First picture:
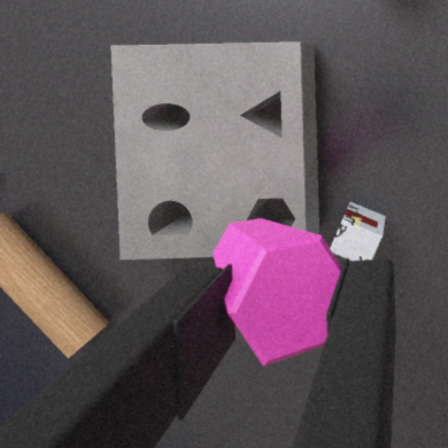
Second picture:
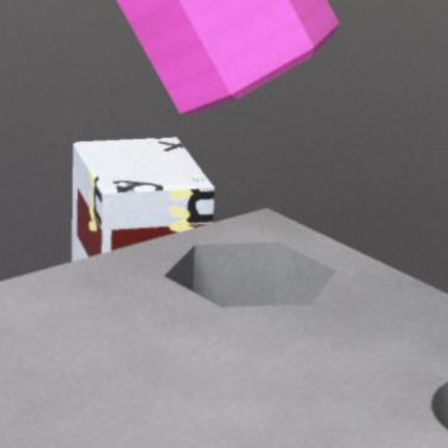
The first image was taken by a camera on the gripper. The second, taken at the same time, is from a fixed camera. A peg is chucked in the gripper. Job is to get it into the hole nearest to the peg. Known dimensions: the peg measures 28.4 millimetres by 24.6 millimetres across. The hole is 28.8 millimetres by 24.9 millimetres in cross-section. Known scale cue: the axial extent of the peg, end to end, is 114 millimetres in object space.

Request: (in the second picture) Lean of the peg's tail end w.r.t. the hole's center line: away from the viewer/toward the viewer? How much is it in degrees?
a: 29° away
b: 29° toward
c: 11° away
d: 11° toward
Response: c
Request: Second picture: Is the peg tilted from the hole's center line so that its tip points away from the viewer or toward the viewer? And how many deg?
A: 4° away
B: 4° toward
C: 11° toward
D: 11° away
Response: C
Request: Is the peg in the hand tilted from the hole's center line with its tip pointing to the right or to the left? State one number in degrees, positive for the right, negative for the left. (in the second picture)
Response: 32
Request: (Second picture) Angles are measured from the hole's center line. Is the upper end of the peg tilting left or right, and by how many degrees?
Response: Left, 32 degrees
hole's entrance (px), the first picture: (271, 219)
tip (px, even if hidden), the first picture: (245, 246)
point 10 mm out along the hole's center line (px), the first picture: (264, 226)
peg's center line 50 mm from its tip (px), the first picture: (259, 260)
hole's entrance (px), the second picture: (251, 273)
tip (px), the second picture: (263, 75)
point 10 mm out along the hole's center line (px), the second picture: (254, 216)
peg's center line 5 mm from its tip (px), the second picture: (248, 46)
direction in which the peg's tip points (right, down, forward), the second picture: [0.47, 0.84, 0.25]
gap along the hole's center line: 33.6 mm
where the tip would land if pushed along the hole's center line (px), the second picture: (251, 273)
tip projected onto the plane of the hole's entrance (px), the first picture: (270, 219)
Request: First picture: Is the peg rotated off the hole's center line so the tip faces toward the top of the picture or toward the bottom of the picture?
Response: down
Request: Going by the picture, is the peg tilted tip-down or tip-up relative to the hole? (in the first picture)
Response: tip-down
